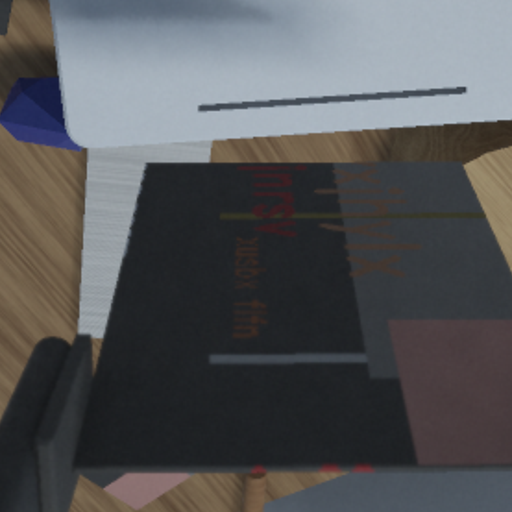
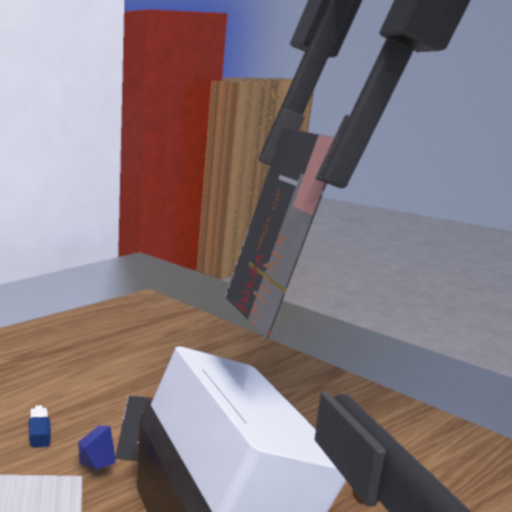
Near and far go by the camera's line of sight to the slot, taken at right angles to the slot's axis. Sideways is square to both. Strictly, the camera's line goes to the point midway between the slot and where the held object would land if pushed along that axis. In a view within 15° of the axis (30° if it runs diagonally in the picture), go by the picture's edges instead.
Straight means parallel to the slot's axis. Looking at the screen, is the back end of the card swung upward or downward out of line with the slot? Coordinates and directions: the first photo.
downward

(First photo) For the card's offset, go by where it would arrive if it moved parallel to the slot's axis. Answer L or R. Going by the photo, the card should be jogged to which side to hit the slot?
R

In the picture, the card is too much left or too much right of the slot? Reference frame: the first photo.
Too much left

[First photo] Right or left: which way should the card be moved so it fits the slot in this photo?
right

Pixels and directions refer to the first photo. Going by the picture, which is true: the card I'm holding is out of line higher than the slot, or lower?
lower

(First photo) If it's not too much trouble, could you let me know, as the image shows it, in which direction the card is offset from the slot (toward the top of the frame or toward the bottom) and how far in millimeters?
Toward the bottom of the frame, 3.2 mm

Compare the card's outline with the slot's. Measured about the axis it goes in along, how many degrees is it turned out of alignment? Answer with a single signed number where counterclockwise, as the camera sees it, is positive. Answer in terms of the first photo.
-4 degrees

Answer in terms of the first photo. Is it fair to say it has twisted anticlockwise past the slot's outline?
No

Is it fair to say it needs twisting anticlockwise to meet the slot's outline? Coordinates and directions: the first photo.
Yes
